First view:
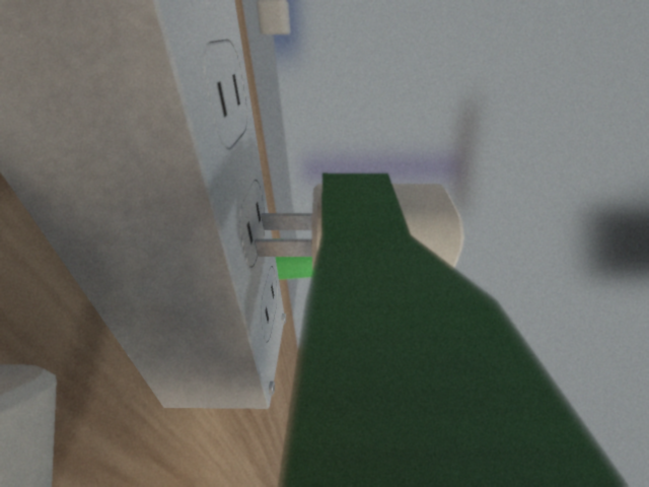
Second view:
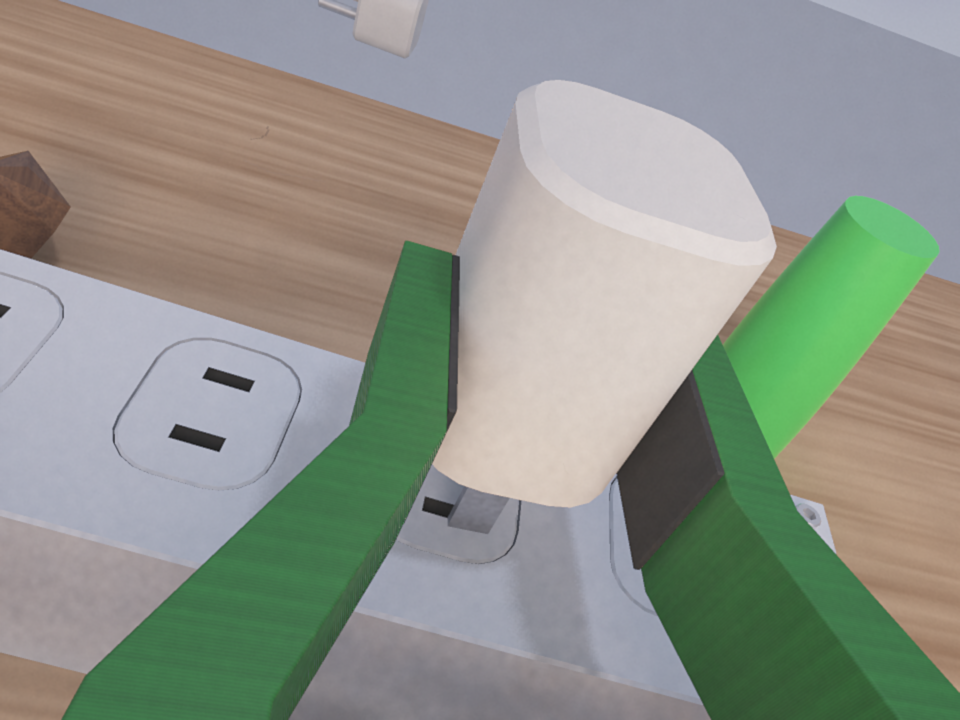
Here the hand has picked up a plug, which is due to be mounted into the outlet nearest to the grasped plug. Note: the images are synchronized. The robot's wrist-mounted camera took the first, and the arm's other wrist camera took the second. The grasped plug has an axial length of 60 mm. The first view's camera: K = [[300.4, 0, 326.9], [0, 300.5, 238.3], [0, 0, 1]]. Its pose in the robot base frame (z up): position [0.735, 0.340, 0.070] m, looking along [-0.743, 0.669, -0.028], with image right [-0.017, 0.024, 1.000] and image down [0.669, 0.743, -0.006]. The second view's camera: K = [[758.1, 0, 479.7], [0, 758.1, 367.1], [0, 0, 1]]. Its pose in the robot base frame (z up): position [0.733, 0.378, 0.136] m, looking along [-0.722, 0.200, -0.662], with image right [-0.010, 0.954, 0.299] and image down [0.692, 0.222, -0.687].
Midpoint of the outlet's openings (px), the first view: (254, 222)
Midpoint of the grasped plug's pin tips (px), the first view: (259, 234)
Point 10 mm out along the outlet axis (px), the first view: (284, 221)
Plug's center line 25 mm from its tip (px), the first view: (336, 234)
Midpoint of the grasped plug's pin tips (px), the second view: (467, 493)
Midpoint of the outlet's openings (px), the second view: (453, 478)
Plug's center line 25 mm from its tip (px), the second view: (526, 382)
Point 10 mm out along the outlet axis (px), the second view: (471, 439)
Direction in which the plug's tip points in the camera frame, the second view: [-0.33, 0.70, 0.64]
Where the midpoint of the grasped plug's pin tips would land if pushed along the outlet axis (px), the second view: (463, 500)
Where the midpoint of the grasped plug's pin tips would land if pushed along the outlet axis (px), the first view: (253, 234)
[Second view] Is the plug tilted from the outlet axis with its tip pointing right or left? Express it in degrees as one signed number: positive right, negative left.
-1
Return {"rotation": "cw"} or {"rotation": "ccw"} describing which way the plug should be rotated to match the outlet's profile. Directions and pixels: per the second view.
{"rotation": "cw"}
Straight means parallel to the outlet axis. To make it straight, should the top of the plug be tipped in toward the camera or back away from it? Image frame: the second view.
It should be tipped 2 degrees in toward the camera.
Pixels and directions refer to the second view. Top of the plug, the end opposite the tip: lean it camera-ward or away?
Camera-ward
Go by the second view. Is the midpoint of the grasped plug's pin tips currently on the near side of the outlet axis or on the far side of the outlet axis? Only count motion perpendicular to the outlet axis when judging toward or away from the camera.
Near side
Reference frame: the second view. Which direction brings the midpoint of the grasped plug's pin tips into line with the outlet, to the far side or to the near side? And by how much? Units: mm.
3.2 mm to the far side
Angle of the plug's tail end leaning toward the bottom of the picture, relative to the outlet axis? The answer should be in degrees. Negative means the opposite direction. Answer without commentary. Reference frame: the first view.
0
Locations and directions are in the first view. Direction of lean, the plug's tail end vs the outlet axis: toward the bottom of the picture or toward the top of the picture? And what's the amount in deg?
0°
